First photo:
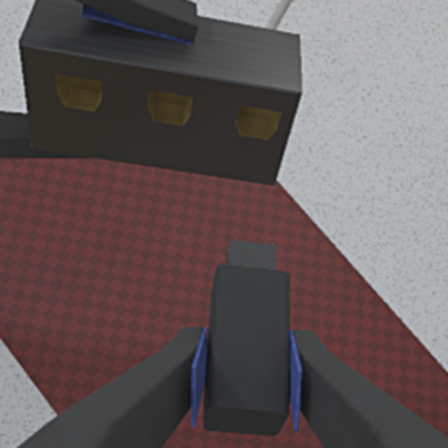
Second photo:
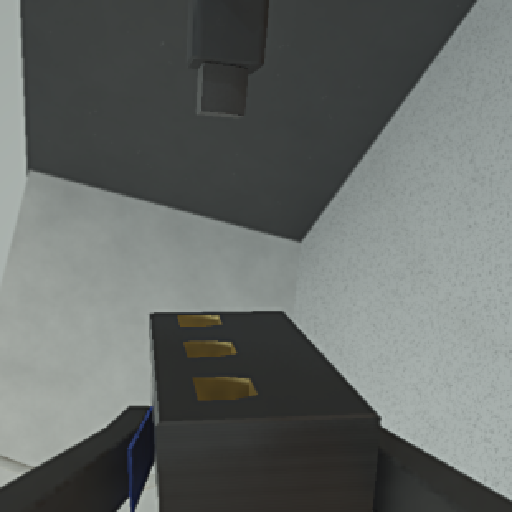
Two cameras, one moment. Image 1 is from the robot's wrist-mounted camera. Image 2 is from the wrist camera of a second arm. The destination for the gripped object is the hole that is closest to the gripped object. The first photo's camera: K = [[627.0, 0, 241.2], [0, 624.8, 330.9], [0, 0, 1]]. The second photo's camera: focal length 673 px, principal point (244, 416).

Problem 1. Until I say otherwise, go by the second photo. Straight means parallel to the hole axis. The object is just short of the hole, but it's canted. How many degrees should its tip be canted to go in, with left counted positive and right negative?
-3.9°
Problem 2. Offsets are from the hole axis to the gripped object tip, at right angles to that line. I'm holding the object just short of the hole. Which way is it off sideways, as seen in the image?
Right.
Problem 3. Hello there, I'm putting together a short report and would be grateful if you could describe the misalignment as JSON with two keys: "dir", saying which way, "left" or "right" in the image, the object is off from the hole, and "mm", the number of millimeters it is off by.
{"dir": "right", "mm": 5.4}
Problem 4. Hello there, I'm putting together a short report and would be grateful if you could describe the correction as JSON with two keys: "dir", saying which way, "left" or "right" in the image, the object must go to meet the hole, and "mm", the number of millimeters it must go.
{"dir": "left", "mm": 5.4}
